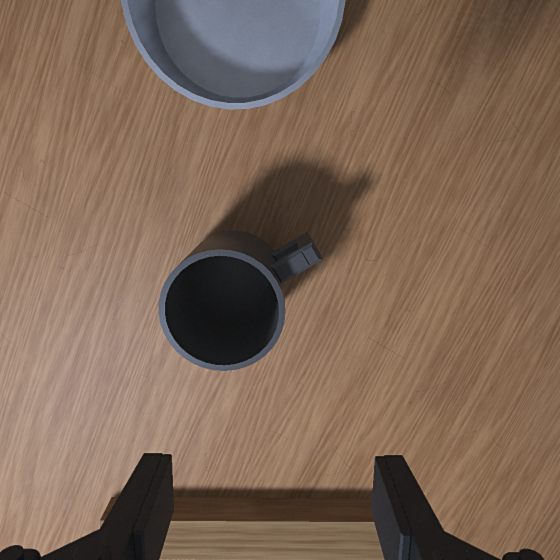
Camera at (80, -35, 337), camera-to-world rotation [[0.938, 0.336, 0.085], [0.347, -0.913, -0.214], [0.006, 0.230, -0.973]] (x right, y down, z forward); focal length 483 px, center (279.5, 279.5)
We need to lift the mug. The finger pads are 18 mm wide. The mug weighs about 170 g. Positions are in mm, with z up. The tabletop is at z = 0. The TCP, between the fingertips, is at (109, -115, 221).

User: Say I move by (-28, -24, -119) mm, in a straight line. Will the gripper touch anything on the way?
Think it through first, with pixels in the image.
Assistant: Path of the gripper's tip: (273, 482) to (208, 358)
Height above the table: 221 mm to 102 mm
Nothing is in the way.
Answer: No.

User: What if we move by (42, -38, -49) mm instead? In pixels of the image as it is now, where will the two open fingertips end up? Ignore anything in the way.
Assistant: (272, 513) and (410, 515)
